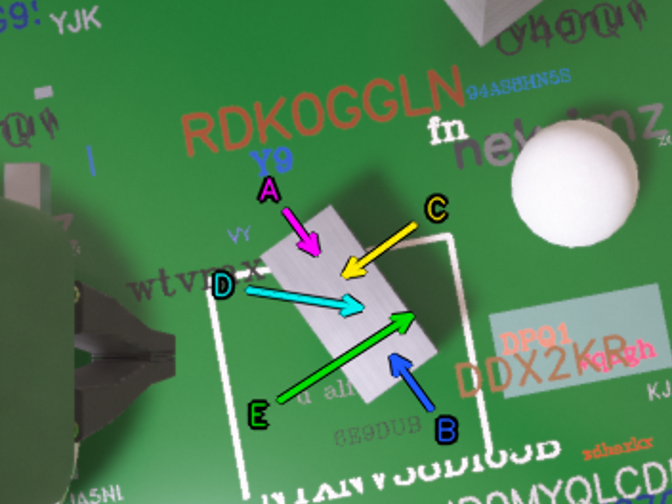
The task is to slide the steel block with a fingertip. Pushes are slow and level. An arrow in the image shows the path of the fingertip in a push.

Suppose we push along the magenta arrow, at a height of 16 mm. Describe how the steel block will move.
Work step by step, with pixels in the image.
The push goes from (285, 211) to (315, 252).
In the image, it goes mostly down.
The center of mass is at (353, 305).
The push's line passes through the center of mass.
Pushing down, through the center of mass, slides it with almost no turn.
Answer: It slides along with almost no turn.
